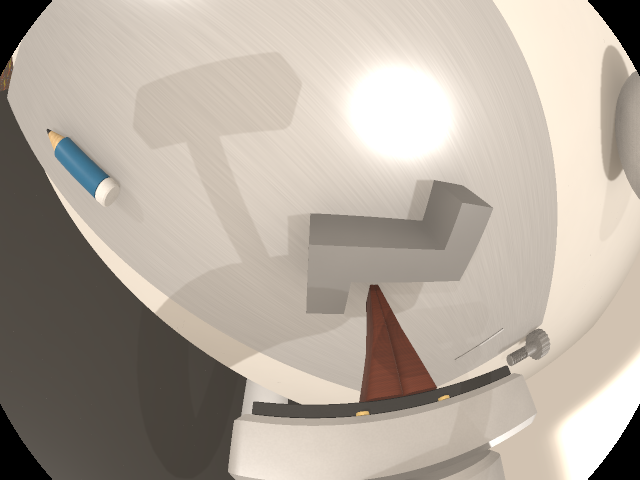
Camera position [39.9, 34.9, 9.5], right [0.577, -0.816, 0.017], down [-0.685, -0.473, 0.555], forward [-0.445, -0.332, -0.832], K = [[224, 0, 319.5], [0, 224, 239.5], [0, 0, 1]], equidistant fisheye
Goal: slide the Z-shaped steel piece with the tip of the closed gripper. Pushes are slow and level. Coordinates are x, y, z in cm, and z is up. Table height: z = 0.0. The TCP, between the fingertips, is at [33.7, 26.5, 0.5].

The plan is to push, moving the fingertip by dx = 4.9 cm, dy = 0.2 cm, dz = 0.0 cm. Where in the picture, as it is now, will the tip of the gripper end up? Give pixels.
[429, 235]

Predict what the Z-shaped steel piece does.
It slides, and turns counterclockwise by about 25° (seen from above).

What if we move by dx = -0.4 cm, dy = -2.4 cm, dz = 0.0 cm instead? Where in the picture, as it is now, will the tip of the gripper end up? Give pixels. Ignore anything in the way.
[391, 308]
